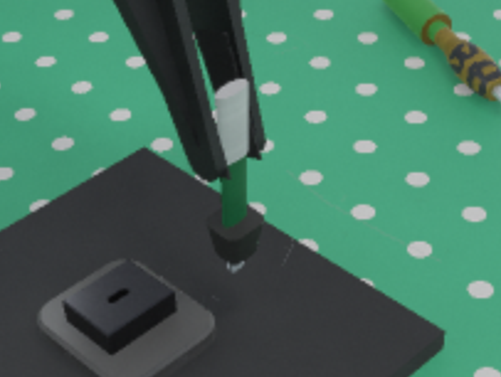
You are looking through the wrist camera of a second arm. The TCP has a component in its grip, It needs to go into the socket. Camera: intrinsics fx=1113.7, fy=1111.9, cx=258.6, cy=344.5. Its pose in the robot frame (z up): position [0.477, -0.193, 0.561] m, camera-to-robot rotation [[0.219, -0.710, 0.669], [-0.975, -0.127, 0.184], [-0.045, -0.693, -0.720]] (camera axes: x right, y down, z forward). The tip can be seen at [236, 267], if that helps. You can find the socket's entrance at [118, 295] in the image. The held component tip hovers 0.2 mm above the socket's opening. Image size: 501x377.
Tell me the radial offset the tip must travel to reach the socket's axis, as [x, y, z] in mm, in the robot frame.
[-13.1, 23.7, 0.0]
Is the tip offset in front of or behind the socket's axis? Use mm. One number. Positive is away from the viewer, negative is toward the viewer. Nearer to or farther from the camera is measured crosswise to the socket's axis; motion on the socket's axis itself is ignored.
3.9
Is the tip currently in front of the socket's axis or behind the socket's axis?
Behind
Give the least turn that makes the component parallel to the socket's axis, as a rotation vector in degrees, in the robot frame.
[-3, 4, 0]
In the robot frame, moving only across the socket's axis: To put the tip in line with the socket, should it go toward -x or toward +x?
-x
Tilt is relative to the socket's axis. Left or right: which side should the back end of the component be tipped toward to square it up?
Left
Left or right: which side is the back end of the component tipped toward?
Right
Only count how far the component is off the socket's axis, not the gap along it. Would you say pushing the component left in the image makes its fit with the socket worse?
No
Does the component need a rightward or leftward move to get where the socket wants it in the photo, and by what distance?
Leftward, 26.8 mm
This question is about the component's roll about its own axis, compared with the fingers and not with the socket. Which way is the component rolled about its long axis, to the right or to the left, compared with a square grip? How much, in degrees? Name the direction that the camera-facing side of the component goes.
Can't tell exactly from this view: somewhere between 12 degrees left and 24 degrees right. A closer look or another angle would help.
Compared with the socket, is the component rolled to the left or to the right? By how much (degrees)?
Hard to tell from this view: probably between 30 degrees left and 6 degrees right. I'd look again from closer, or from another side.
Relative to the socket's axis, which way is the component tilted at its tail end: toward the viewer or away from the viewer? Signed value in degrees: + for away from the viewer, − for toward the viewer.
-5
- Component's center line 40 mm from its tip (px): [232, 127]
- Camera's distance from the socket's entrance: 24.7 cm
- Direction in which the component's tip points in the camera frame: [0.00, 0.63, 0.78]
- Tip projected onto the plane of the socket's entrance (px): [236, 268]
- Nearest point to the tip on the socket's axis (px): [118, 294]
